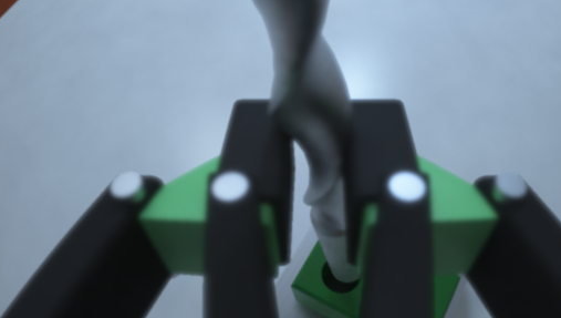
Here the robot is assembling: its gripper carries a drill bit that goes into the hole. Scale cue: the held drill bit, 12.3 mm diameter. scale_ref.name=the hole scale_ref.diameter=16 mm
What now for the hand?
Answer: Swing the drill bit's tail end 7° right, pivoting on its bottom. Move the drill bit 1.9 mm left. Then slide it straight in.
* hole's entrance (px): (341, 273)
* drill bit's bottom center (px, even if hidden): (347, 267)
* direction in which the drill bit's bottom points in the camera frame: [0.12, 0.50, 0.86]
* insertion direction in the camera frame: [0.00, 0.51, 0.86]
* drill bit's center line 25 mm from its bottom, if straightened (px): (353, 248)
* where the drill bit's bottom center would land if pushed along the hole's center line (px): (346, 272)
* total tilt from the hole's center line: 7°
